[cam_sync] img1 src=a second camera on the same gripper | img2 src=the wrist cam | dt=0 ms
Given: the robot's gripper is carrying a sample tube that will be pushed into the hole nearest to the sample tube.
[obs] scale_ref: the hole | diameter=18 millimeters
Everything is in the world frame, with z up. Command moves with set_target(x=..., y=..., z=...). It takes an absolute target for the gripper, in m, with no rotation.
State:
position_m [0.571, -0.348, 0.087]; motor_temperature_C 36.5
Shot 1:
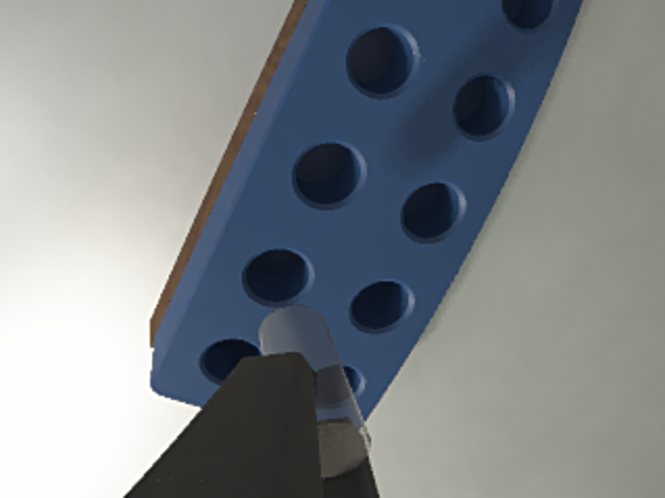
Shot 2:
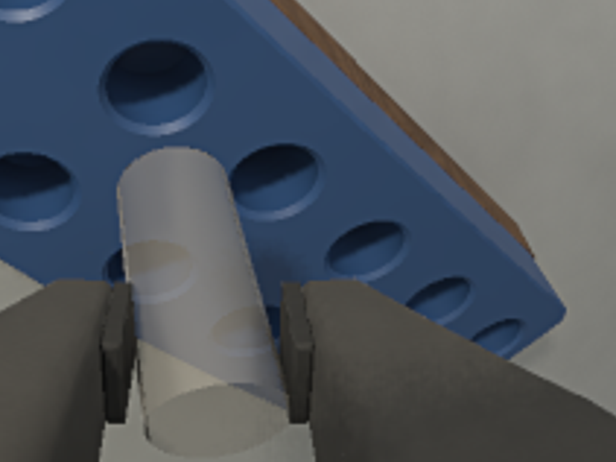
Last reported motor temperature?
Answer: 36.5 C
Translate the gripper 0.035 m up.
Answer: set_target(x=0.571, y=-0.348, z=0.122)
